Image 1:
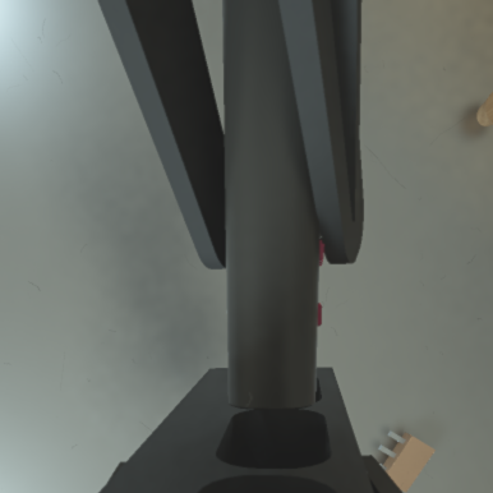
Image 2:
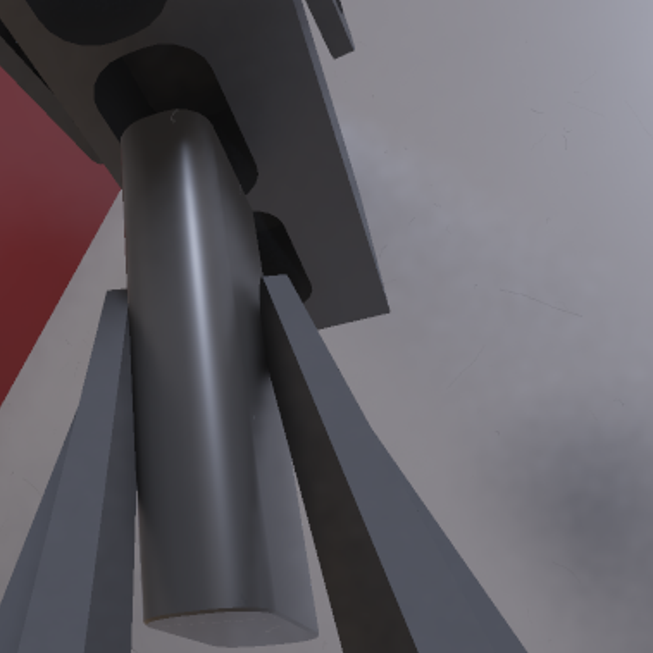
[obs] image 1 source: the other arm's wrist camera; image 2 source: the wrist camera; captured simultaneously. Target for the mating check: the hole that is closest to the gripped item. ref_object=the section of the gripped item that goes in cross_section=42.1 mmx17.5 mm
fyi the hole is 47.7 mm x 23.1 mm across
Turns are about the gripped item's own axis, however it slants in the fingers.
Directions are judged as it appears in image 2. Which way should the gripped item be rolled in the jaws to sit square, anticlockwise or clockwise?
Clockwise

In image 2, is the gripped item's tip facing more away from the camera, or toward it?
Away

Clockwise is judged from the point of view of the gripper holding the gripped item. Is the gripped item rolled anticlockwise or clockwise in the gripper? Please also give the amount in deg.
17° anticlockwise

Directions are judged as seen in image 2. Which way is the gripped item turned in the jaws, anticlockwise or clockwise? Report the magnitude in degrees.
17° anticlockwise

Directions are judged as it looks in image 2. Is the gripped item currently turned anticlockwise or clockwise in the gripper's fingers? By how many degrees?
17° anticlockwise
